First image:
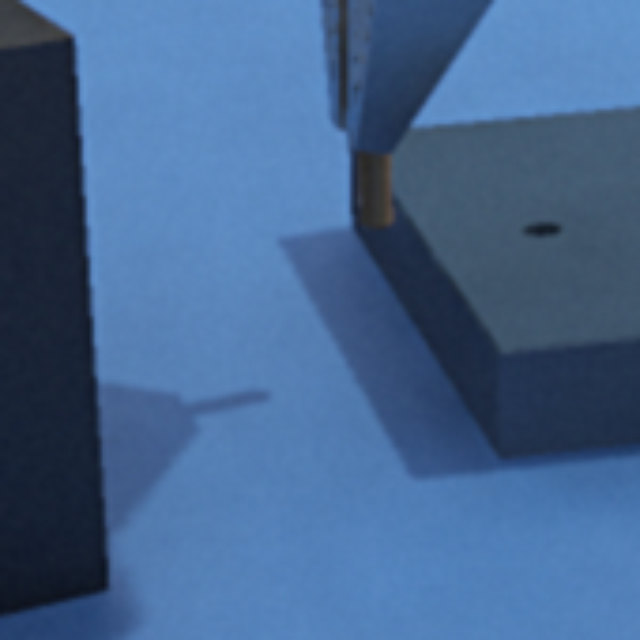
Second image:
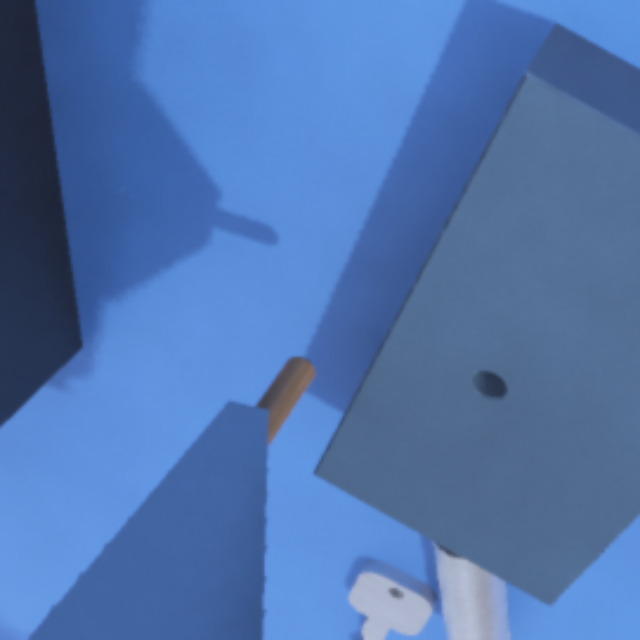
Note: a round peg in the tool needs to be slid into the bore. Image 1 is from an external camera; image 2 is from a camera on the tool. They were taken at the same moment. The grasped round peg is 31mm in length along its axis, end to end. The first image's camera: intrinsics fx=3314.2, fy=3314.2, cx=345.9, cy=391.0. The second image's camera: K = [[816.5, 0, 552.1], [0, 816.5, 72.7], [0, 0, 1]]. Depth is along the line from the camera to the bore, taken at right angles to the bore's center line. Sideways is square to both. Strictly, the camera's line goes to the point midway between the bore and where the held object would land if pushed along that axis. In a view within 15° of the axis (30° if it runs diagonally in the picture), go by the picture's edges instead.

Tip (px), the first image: (375, 225)
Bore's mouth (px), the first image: (540, 229)
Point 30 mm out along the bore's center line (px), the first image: (539, 44)
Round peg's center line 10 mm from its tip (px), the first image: (374, 163)
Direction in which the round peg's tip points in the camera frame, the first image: [0.02, 0.91, 0.41]
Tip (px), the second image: (303, 364)
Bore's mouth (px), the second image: (488, 385)
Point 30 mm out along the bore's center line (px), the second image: (417, 558)
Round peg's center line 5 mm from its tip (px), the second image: (287, 388)
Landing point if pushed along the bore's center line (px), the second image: (323, 335)
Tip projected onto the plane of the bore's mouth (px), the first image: (377, 266)
